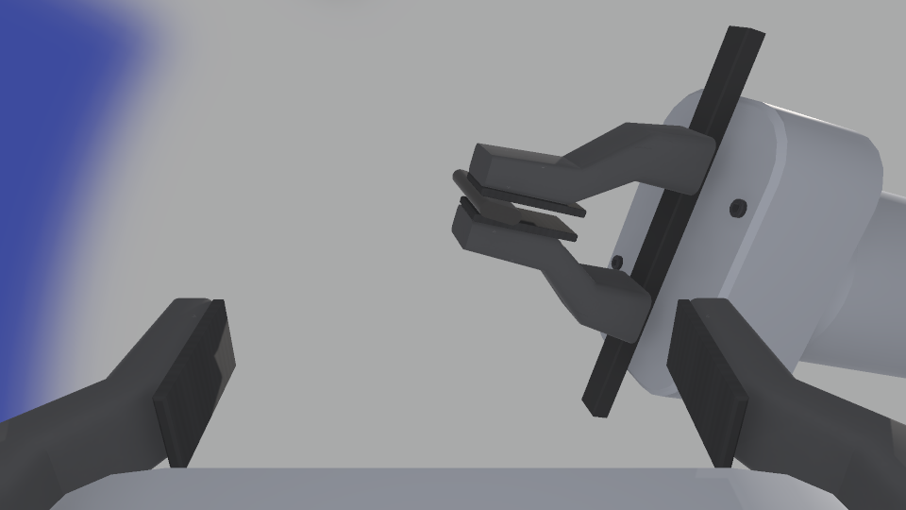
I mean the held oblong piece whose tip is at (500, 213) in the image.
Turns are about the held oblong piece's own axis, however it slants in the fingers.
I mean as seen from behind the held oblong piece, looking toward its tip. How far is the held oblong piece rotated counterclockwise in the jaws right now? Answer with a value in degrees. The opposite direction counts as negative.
+4
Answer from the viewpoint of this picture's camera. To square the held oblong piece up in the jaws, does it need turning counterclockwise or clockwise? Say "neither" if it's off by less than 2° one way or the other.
Counterclockwise
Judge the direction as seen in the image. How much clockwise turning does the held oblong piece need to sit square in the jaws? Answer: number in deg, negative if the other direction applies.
-4
